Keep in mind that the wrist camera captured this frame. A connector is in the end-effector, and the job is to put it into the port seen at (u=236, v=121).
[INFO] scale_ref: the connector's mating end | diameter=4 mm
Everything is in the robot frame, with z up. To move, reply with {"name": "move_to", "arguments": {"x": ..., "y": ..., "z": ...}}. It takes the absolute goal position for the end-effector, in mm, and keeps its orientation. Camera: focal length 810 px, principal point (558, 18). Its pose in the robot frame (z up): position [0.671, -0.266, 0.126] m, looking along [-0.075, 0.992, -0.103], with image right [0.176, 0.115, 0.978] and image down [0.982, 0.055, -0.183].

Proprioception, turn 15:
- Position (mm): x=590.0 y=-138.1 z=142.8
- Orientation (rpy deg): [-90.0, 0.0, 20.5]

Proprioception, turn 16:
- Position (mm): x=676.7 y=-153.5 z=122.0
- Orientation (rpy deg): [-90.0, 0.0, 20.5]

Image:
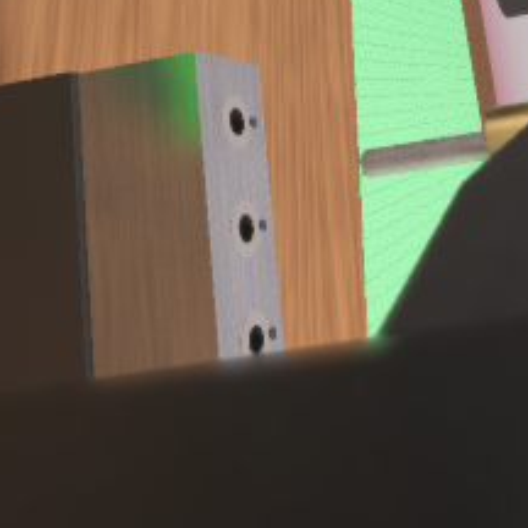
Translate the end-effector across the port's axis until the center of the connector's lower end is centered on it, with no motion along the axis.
{"name": "move_to", "arguments": {"x": 667.4, "y": -130.5, "z": 122.0}}
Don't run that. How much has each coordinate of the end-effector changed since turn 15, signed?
x=86.7 y=-15.4 z=-20.8
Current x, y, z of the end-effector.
x=676.7 y=-153.5 z=122.0
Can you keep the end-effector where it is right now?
{"name": "move_to", "arguments": {"x": 676.7, "y": -153.5, "z": 122.0}}
